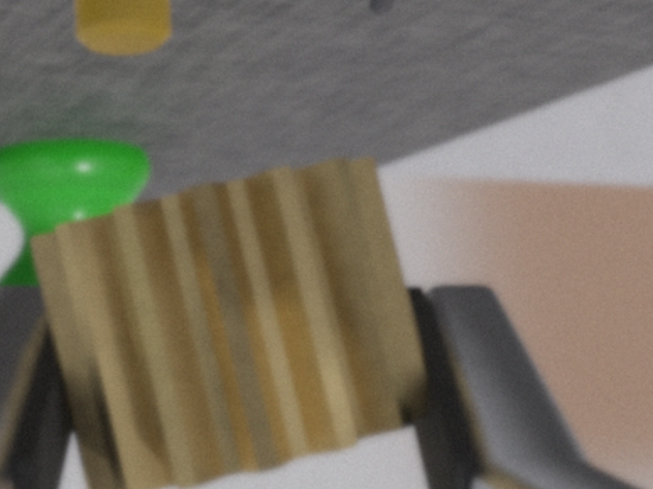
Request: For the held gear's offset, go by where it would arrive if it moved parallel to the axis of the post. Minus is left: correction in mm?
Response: -5.8 mm
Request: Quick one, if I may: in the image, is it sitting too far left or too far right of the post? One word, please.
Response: right
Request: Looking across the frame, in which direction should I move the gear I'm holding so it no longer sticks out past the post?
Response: To the left.
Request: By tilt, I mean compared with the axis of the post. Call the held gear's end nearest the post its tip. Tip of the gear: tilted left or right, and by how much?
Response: Left by 11°
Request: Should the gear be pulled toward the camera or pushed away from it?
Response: pulled
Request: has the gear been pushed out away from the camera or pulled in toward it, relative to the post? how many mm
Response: pushed out away from the camera, 18.5 mm
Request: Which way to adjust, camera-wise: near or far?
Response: Near.
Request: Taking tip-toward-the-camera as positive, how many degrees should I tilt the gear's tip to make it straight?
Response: -4 degrees
